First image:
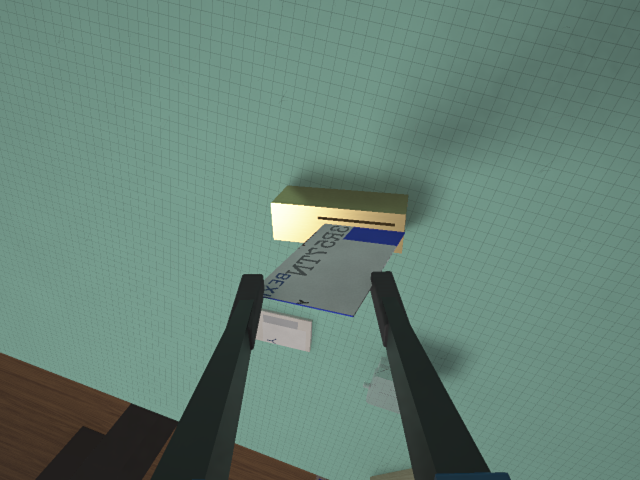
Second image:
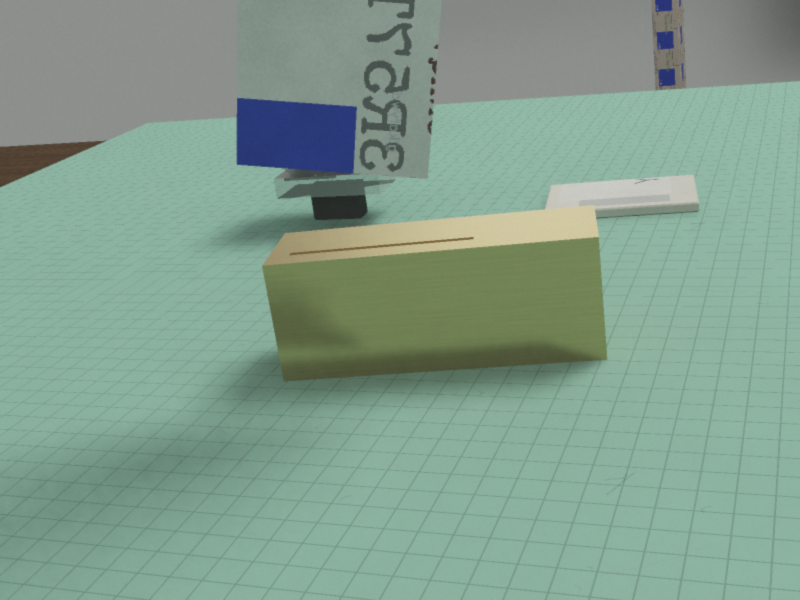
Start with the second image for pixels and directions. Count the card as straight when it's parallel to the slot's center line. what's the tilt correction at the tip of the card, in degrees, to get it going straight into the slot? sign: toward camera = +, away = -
+2°
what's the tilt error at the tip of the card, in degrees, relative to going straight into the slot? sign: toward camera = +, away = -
-2°
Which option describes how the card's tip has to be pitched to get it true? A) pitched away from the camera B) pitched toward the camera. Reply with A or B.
B
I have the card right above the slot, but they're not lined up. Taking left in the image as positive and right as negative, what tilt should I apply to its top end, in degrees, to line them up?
11°
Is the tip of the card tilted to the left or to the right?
The tip is tilted to the left.
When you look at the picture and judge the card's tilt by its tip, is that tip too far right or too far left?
The tip is too far left.
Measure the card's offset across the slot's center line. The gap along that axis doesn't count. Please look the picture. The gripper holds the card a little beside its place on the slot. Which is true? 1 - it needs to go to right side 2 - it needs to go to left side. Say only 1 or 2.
1
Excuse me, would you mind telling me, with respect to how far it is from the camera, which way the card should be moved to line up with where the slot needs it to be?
Farther from the camera
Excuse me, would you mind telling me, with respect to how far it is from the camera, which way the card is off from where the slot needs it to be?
Too near the camera
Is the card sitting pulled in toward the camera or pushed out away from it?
Pulled in toward the camera, 6 mm.
